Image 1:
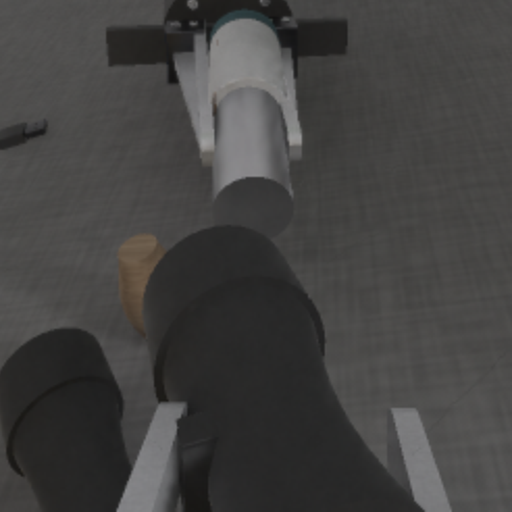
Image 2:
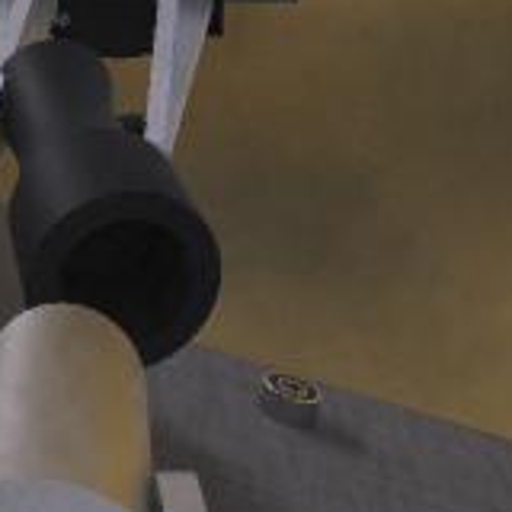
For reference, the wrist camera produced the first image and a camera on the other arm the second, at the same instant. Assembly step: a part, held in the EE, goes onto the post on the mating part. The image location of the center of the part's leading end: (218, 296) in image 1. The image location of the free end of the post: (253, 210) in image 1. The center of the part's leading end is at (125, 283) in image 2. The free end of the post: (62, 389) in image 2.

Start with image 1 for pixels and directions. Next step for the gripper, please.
Swing the part's back end 13 degrees to the left and 15 degrees further from the camera, pivoting on its leading end. Move the part 9.2 mm to the right and 3.0 mm further from the camera. Then slide it straight on.
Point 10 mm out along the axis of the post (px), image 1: (254, 235)
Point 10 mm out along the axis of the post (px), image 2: (66, 358)
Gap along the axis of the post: 33.6 mm
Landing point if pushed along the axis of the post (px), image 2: (129, 368)
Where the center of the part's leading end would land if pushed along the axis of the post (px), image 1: (220, 203)
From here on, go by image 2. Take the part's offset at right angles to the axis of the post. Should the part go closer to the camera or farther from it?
Farther
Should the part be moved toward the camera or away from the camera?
away from the camera
